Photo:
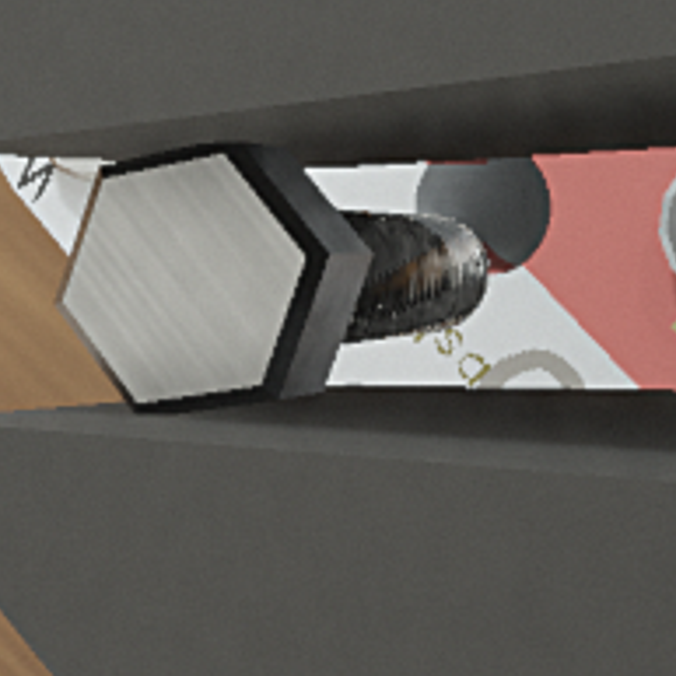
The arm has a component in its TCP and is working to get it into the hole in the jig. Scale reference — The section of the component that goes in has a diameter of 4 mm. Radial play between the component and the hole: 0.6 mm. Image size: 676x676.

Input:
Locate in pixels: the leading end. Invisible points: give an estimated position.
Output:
(432, 274)
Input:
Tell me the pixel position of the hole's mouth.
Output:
(481, 207)
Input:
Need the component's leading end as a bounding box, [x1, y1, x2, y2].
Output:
[374, 214, 492, 334]
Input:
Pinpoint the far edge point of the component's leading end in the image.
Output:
(374, 279)
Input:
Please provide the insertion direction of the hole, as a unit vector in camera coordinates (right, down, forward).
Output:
[0.56, -0.05, 0.83]
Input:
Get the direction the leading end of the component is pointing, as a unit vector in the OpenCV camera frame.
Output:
[0.48, 0.00, 0.88]
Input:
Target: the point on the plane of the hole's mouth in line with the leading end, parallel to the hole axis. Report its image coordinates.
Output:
(514, 262)
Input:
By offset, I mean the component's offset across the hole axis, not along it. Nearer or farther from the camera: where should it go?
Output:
farther
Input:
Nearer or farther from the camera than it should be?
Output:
nearer
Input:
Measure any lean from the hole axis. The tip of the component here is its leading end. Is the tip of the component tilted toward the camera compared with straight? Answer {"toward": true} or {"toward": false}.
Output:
{"toward": false}
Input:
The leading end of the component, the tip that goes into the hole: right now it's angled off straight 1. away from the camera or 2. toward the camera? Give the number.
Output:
1
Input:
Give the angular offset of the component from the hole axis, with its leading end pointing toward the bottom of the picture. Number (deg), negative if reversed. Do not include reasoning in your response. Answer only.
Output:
+2.2
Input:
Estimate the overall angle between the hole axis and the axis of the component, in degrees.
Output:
5.7
